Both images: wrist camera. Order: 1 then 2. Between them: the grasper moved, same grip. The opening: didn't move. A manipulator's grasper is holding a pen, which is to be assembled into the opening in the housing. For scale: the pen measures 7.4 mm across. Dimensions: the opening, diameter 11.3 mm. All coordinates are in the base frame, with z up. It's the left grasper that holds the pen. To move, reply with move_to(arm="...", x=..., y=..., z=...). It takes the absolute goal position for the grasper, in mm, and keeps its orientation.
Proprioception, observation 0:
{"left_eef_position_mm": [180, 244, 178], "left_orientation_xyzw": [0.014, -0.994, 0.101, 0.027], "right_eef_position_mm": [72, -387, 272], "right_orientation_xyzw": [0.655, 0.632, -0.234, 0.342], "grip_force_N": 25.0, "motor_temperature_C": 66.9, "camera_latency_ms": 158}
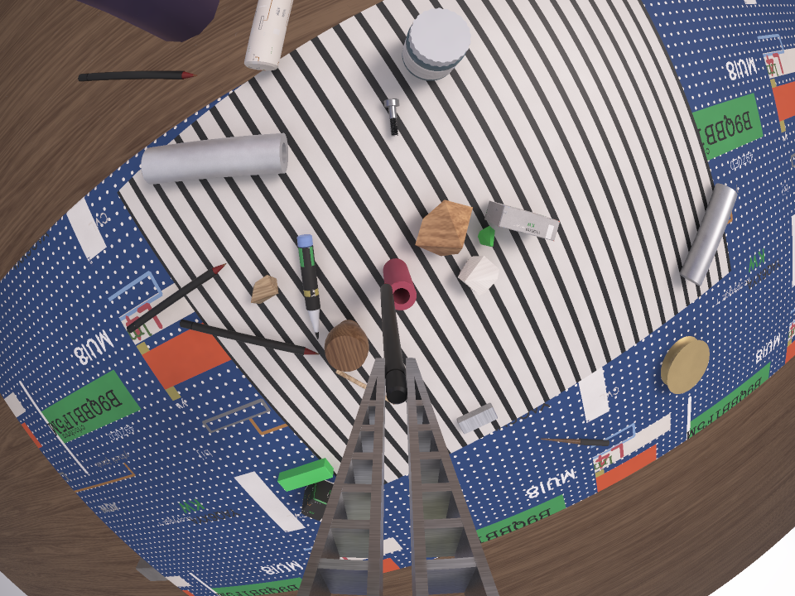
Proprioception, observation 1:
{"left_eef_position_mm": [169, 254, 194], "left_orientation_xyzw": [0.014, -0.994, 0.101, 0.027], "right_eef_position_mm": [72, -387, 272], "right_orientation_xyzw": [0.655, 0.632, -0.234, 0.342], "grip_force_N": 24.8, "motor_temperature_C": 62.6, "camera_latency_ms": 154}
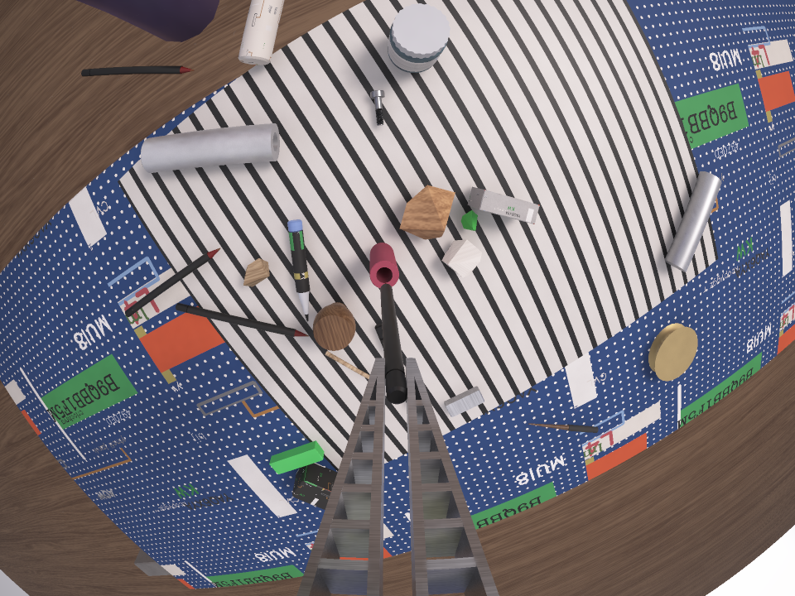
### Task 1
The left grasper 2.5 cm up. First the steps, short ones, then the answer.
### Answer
Now at [169, 254, 194]
Move by [0, 0, 25]
x: 169 + 0 = 169
y: 254 + 0 = 254
z: 194 + 25 = 219
Final answer: move_to(arm="left", x=169, y=254, z=219)
